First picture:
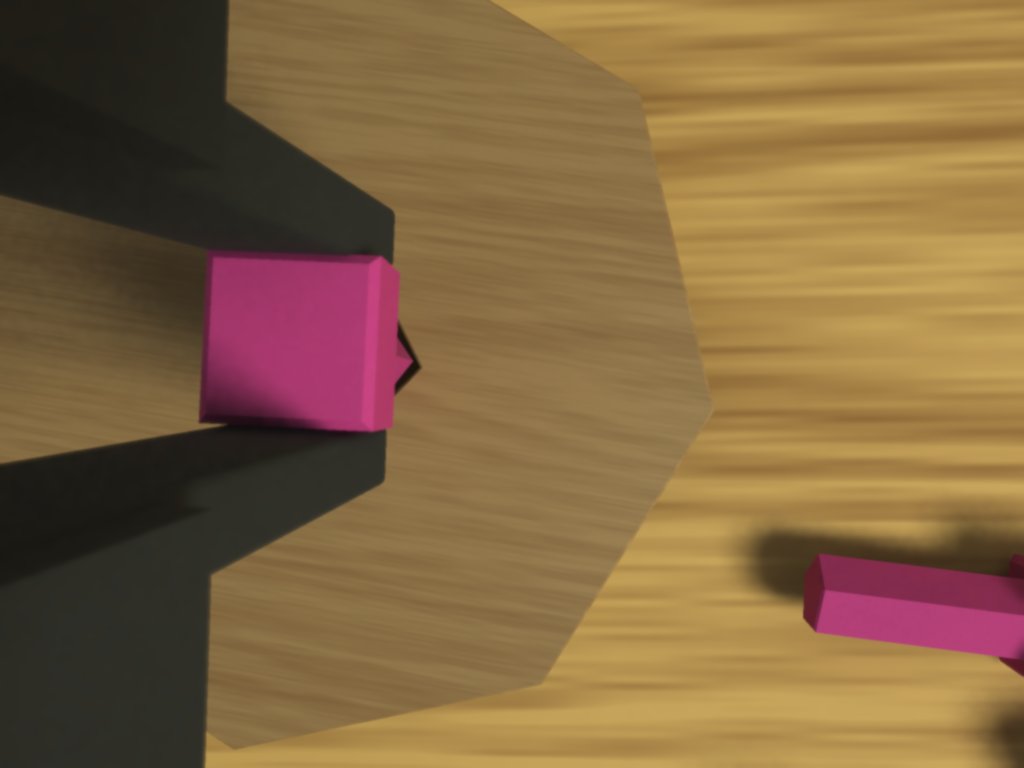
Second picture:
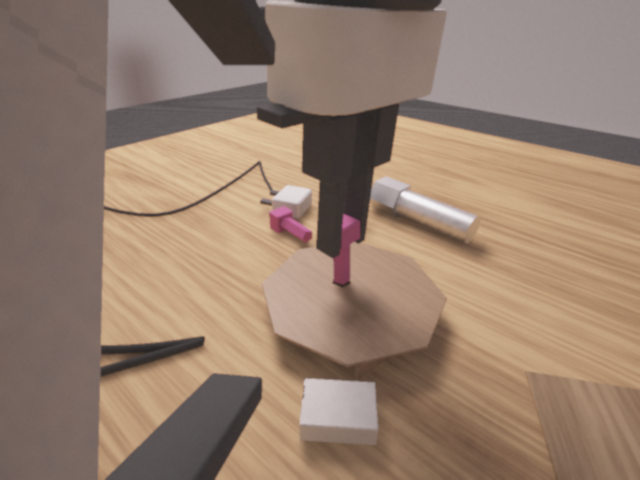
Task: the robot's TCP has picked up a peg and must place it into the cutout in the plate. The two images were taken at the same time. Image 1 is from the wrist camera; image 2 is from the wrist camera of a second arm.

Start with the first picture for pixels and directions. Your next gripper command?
Tilt the peg's back end 3° left, pivoting on its leading end. Roll it 7° clockwise, as seen from its back end. Then guide it straight in.
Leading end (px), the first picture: [371, 359]
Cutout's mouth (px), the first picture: [374, 359]
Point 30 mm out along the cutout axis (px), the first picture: [318, 355]
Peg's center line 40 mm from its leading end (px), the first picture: [306, 343]
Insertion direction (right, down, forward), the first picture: [0.07, -0.01, 1.00]
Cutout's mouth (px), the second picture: [341, 280]
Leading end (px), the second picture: [341, 279]
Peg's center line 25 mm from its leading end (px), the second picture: [341, 250]
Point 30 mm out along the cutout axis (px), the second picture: [343, 246]
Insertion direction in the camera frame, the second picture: [-0.01, 0.84, 0.54]
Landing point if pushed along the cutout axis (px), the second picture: [341, 281]
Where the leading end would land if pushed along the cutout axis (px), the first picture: [373, 359]
